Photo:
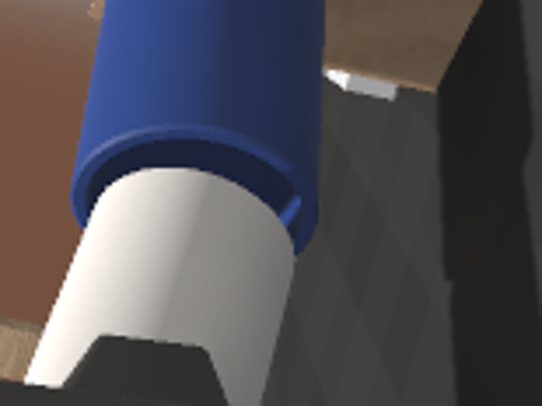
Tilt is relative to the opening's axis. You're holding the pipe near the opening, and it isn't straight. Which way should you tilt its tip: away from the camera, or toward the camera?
toward
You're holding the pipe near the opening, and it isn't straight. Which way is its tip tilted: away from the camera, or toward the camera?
away
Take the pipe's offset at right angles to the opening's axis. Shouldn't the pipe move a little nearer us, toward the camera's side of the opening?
Yes
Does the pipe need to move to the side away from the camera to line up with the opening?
No
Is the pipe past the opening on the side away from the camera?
Yes
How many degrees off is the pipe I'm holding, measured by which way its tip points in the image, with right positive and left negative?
9°
